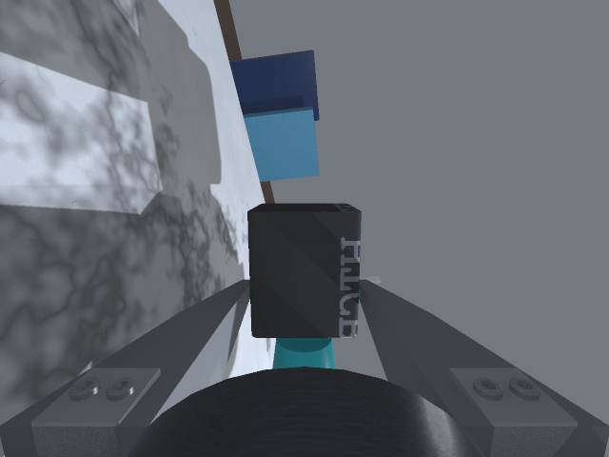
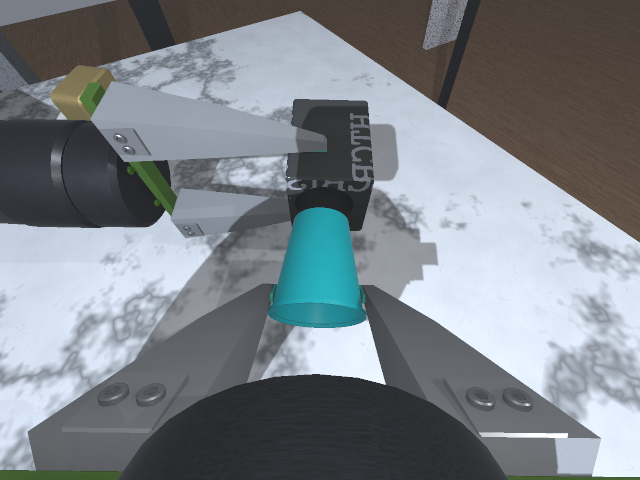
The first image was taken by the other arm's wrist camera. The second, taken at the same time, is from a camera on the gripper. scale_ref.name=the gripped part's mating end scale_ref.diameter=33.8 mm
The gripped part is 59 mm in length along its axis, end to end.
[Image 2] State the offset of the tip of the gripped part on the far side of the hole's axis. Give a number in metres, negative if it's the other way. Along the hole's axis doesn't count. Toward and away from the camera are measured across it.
+0.003
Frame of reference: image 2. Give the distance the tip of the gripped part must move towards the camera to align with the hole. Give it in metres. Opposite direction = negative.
+0.003
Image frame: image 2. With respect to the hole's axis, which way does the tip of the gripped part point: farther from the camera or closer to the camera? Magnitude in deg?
0°
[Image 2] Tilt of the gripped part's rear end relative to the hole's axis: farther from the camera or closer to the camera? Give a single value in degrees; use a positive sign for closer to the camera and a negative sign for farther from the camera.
0
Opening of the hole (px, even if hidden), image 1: (309, 318)
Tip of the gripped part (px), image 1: (304, 336)
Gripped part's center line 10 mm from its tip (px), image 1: (304, 351)
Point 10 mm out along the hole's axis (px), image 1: (309, 333)
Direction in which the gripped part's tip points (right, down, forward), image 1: [0.00, -0.99, -0.16]
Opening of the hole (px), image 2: (323, 205)
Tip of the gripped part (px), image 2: (321, 223)
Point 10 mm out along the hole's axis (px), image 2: (323, 219)
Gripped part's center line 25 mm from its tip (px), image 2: (319, 259)
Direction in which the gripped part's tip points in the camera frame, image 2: [0.04, -0.88, 0.48]
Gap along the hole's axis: 0.011 m
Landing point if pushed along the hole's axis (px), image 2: (321, 208)
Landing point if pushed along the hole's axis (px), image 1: (304, 319)
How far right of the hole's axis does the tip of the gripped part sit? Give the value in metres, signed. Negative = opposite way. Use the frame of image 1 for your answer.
-0.003
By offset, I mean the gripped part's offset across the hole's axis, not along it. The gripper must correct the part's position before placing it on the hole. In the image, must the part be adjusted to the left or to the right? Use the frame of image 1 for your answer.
To the right
